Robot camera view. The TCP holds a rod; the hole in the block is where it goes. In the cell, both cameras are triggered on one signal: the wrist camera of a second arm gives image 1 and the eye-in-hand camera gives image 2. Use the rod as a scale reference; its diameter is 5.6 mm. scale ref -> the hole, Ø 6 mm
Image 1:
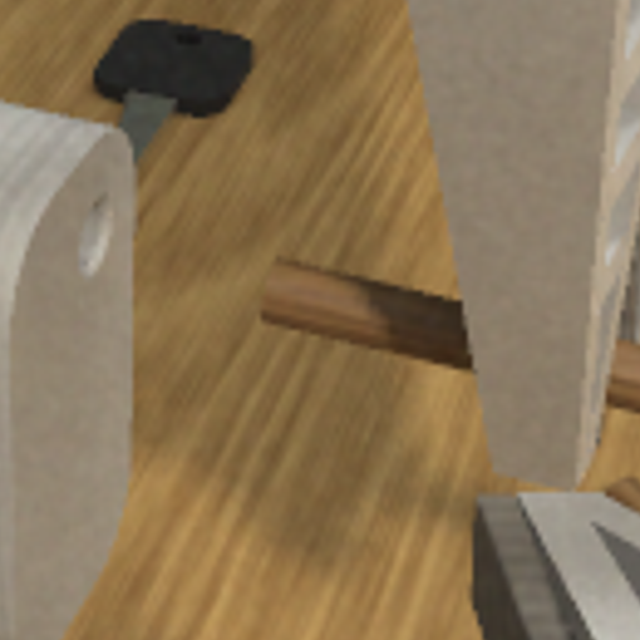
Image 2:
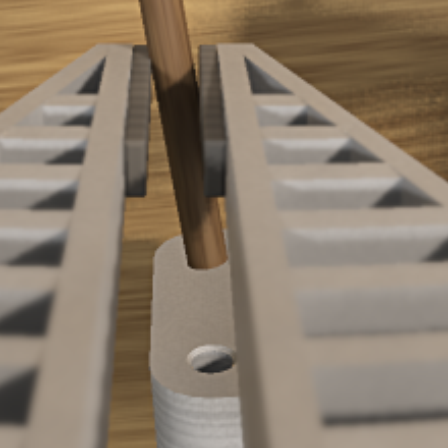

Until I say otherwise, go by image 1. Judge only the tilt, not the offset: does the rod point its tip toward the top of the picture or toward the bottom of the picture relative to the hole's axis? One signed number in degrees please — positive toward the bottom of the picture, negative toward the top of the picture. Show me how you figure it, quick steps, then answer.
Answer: Tip at [269, 289]
30 mm back along its center line: [623, 374]
If it were straight, that would be at [621, 374]
The difference has a component of 0.1 px toward the bottom of the picture
At about 12.32 px/mm, that's 0.1 / 12.32 = 0.0 mm
Its rear end leans asin(0.0 / 30) = 0° that way
Final answer: 0
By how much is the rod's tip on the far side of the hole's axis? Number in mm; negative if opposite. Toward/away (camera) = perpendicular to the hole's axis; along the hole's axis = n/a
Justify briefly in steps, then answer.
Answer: Image 1: tip at [269, 289], hole at [95, 236]
Image 2: tip at [207, 260], hole at [212, 358]
Let g be the gap along the axis, d the offset away from image 1's camera, and s the offset downward in image 1
s ≈ 0.9 mm
In image 1 it looks 15.2 mm out along the axis: 0.95 g + 0.32 d = 15.2
In image 2 it looks 0.1 mm across the axis (right is positive): -0.8 d + 0.6 s = 0.1
Solving: g = 15.8 mm, d = 0.6 mm
Final answer: 0.6
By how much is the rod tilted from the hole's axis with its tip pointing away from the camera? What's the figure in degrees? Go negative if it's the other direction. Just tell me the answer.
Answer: -8
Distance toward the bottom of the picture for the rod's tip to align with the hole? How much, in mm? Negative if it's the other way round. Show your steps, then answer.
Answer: Tip at [269, 289], hole at [95, 236]
Gap along the axis ≈ 15.8 mm
Pushed straight in, it lands at [95, 247]
Its miss has a component of 10.8 px toward the bottom of the picture
Scale that way ≈ 11.67 px/mm
Offset = 10.8 / 11.67 = 0.9 mm
Final answer: -0.9
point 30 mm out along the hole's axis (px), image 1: [433, 317]
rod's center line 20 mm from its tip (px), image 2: [183, 125]
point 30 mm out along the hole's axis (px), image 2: [202, 171]
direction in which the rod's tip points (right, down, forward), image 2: [0.17, 0.98, 0.14]
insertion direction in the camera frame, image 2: [0.06, 0.97, 0.23]
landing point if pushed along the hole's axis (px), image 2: [212, 354]
